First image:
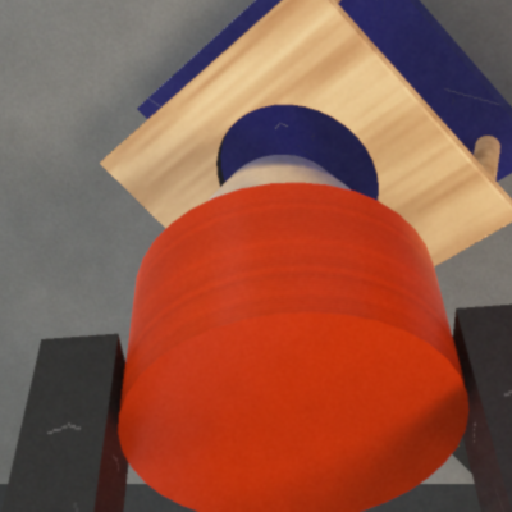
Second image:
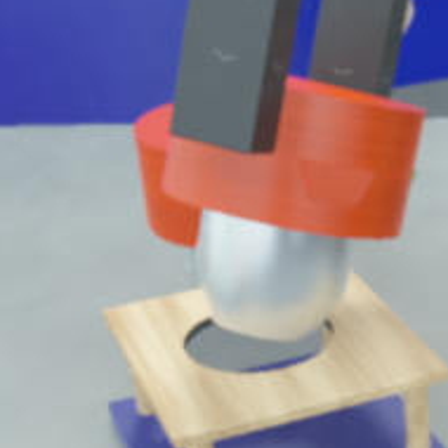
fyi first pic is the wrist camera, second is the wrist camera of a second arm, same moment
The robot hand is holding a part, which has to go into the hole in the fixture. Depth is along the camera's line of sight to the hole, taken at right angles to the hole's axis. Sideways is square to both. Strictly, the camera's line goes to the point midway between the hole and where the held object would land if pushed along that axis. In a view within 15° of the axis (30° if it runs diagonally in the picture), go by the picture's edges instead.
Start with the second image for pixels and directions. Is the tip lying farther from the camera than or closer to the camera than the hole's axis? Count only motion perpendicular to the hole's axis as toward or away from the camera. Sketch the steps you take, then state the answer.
The second image: tip at (262, 325), hole at (258, 336)
The first image: tip at (280, 199), hole at (295, 180)
Let g be the gap along the axis, d the offset away from the second image's camera, and s the offset to the right in the second image
s ≈ 1.0 mm
In the second image it looks 2.1 mm out along the axis: 0.89 g + 0.46 d = 2.1
In the first image it looks 4.5 mm out along the axis: 0.57 g - 0.65 d + 0.5 s = 4.5
Solving: g = 3.8 mm, d = -2.8 mm
Final answer: Closer
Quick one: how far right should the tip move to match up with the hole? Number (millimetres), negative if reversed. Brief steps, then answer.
Tip at (262, 325), hole at (258, 336)
Gap along the axis ≈ 3.8 mm
Pushed straight in, it lands at (264, 342)
Its miss has a component of 4.8 px right
Scale that way ≈ 4.81 px/mm
Offset = 4.8 / 4.81 = 1.0 mm
Final answer: -1.0
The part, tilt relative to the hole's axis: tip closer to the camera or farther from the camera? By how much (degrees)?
Closer, 13°
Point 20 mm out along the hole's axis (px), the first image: (263, 240)
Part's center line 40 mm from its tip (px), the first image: (292, 375)
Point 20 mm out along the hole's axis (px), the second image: (249, 249)
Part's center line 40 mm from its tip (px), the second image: (296, 133)
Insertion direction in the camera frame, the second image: [0.03, 0.86, 0.51]
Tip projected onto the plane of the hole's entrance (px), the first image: (286, 188)
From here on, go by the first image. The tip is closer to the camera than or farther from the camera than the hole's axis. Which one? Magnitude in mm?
Farther, 2.8 mm
